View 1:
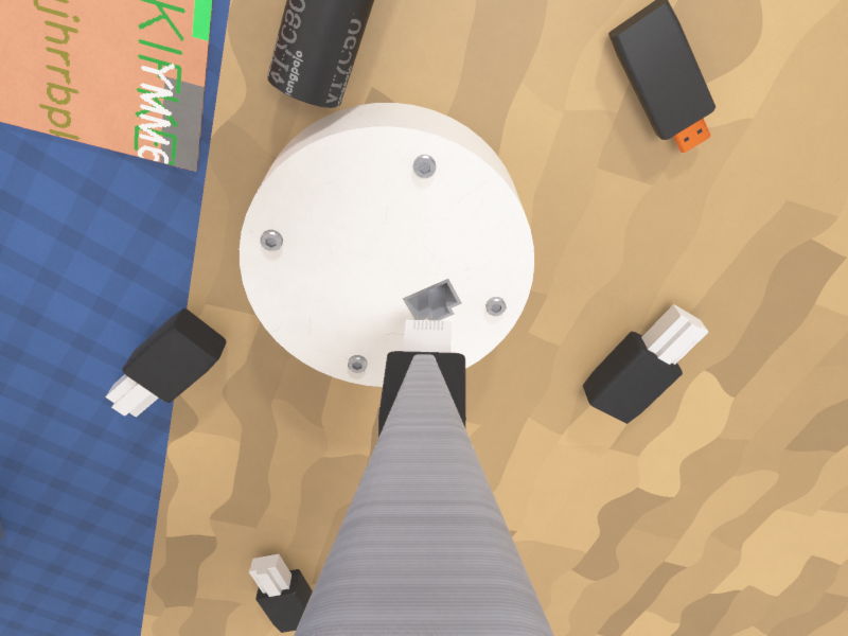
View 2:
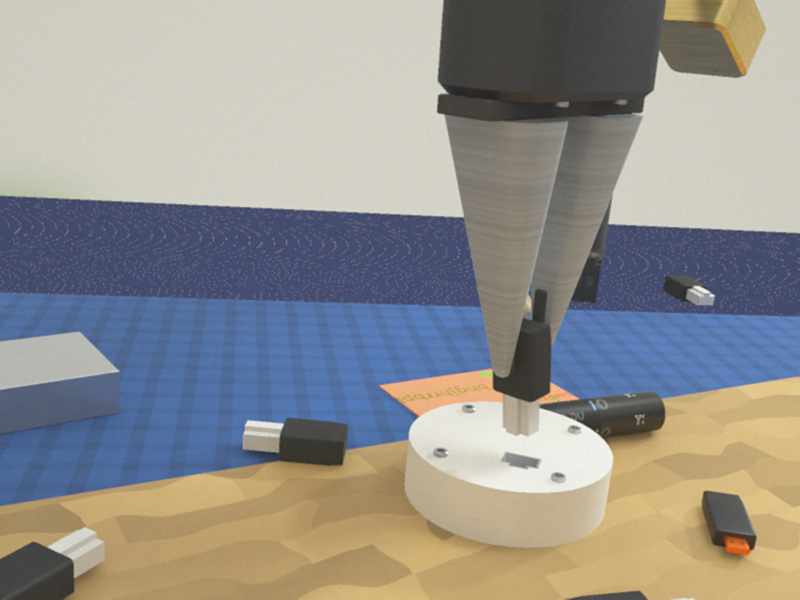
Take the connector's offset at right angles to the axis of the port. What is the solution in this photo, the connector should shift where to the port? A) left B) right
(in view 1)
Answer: B
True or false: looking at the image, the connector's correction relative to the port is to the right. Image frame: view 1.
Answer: True
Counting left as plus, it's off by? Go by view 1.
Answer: 1.3 mm
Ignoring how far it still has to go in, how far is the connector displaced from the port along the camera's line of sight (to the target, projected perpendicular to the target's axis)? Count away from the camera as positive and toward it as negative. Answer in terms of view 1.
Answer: +1.2 mm
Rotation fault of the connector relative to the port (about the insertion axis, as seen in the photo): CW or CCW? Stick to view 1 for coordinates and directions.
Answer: CW
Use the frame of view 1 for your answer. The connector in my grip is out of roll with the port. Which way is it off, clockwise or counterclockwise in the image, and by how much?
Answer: Clockwise, by 26°.
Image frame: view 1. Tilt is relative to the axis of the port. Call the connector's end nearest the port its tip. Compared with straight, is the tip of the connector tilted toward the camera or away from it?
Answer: The tip is tilted 5° toward the camera.
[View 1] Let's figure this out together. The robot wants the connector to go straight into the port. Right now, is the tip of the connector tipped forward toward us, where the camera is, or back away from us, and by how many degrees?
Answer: Forward toward us, 5 degrees.
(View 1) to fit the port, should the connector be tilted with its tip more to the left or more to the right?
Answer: left
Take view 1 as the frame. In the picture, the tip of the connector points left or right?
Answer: right
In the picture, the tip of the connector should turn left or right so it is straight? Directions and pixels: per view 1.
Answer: left
